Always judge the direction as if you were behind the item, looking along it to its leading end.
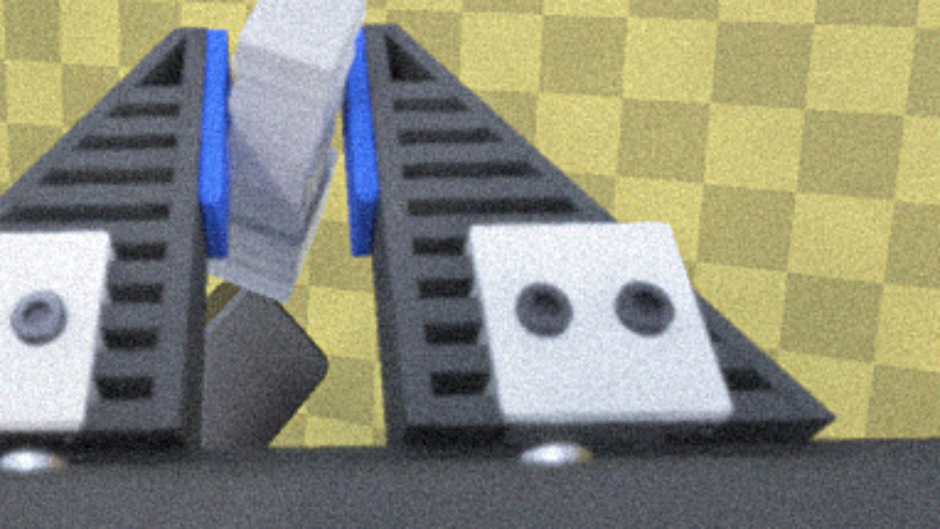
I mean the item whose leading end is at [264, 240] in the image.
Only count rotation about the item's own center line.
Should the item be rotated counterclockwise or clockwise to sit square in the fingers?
counterclockwise

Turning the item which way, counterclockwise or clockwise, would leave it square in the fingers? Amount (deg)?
21° counterclockwise
